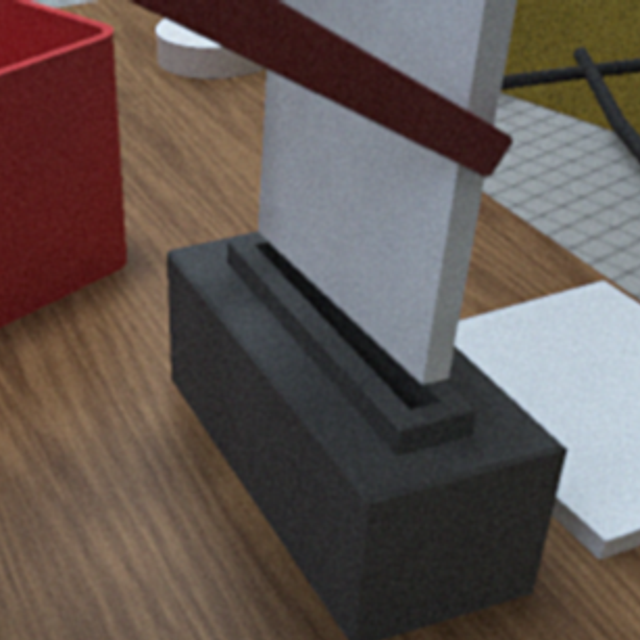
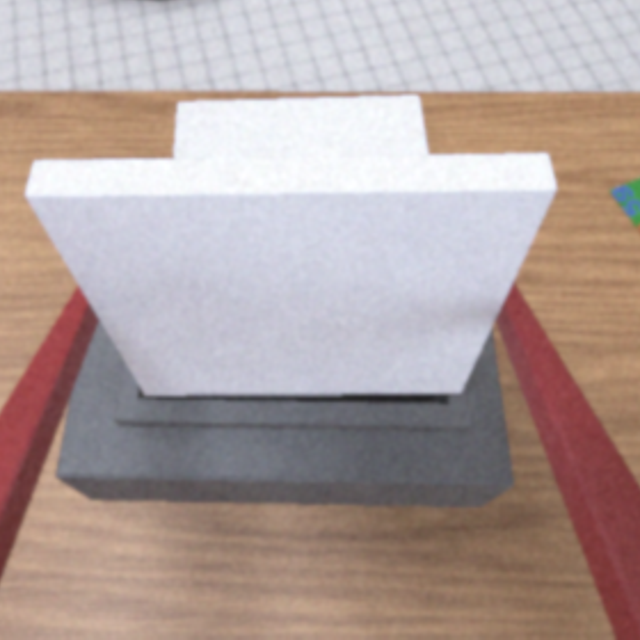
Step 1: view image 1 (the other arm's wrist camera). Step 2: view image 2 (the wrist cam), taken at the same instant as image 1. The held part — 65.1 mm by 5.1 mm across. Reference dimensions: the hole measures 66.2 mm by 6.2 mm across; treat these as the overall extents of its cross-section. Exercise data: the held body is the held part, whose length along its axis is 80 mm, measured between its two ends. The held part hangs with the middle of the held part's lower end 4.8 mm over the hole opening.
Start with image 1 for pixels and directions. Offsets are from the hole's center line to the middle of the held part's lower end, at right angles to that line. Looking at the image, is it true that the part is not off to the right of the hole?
No

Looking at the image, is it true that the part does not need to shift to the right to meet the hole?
Yes

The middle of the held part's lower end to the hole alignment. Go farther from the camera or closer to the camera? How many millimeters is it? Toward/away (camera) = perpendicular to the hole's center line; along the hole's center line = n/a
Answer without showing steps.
farther, 1.8 mm

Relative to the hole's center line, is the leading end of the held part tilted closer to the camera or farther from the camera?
closer

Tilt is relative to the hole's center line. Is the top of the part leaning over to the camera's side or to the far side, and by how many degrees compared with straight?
To the far side, 2.7 degrees.

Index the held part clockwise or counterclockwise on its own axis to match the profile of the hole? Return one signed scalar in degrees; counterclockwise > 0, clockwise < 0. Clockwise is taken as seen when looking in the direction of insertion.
-0.9

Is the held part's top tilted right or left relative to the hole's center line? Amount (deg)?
right, 1.7°

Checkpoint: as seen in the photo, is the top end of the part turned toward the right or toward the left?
right
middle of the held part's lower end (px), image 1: (342, 297)
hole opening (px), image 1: (337, 314)
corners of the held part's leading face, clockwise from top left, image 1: (257, 232), (279, 228), (448, 379), (422, 385)
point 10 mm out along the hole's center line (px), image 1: (340, 268)
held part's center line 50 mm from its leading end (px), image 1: (372, 19)
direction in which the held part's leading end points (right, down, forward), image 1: [0.02, 0.79, 0.61]
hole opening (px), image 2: (293, 386)
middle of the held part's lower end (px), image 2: (302, 381)
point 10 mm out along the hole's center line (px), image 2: (292, 373)
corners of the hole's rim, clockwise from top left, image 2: (141, 369), (446, 374), (449, 404), (136, 399)
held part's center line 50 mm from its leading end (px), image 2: (295, 278)
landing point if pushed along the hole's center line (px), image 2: (302, 387)
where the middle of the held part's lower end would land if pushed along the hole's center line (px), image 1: (341, 319)
